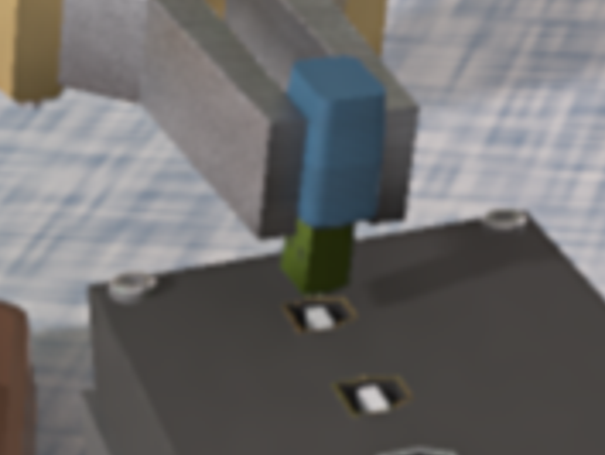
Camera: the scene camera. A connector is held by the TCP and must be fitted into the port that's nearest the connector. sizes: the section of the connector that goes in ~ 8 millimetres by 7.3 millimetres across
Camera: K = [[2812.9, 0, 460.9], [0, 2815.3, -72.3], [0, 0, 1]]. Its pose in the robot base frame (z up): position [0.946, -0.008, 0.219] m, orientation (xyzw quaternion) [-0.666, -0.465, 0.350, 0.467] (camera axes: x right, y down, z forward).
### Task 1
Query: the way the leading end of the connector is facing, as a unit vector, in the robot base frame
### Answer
[-0.13, -0.11, -0.99]

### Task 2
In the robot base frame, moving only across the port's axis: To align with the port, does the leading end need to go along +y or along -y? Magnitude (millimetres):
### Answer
+y, 0.6 mm

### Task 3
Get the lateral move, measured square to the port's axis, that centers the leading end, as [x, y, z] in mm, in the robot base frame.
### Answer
[-1.1, 0.6, 0.0]

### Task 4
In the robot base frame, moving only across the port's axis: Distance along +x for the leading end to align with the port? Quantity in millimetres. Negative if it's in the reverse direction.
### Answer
-1.1

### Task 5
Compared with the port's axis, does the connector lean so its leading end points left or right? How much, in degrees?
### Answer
left, 8°

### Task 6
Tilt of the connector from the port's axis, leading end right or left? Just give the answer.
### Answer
left

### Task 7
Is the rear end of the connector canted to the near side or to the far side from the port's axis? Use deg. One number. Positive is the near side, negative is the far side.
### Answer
5

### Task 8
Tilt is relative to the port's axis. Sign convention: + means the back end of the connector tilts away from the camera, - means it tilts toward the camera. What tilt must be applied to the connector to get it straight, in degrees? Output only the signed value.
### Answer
+5
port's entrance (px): [320, 313]
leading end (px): [316, 279]
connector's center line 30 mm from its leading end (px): [338, 83]
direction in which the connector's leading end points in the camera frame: [-0.12, 0.91, 0.39]
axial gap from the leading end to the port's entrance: 5.6 mm
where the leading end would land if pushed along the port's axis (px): [318, 317]
